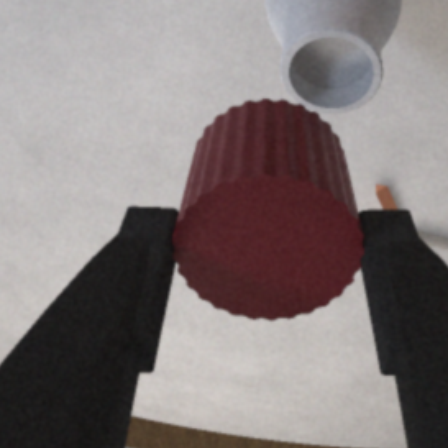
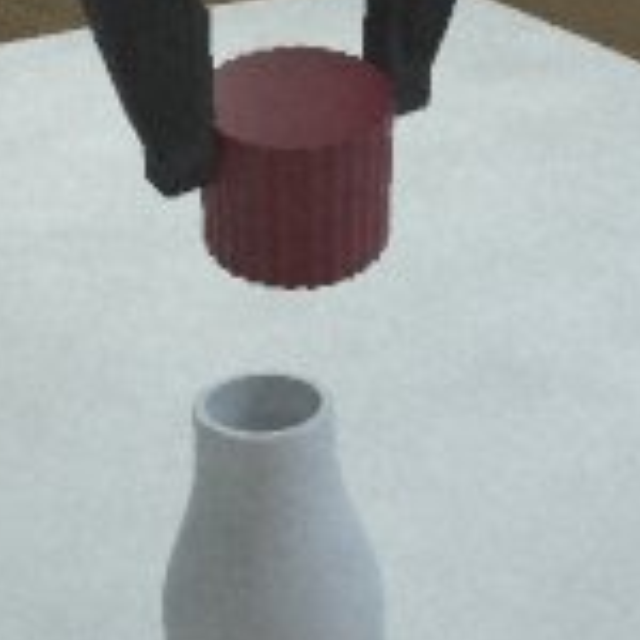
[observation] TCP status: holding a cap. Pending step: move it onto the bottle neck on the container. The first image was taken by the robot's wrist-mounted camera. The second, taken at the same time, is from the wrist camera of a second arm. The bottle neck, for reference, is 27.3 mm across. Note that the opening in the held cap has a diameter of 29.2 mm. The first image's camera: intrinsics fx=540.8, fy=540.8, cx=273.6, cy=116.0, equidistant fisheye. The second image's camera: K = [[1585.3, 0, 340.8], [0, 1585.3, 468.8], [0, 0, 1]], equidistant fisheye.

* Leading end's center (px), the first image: (269, 168)
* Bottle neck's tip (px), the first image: (331, 74)
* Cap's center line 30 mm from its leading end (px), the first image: (268, 253)
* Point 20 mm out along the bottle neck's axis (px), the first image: (329, 122)
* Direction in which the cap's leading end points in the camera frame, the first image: [0.00, -0.44, 0.90]
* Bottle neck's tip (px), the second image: (263, 402)
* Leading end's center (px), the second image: (296, 231)
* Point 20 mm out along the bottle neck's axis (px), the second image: (258, 307)
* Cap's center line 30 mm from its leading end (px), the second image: (295, 97)
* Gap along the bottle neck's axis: 29 mm
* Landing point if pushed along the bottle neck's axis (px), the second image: (301, 368)
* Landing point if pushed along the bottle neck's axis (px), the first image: (281, 93)
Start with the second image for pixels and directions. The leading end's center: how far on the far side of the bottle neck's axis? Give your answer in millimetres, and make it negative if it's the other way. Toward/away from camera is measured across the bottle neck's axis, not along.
13
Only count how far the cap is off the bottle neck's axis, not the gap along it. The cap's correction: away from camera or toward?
Toward the camera.
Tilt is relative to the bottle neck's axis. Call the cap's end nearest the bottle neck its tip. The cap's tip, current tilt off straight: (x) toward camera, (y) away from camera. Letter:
y
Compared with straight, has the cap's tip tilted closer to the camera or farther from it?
Farther from the camera.
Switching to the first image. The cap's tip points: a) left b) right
a
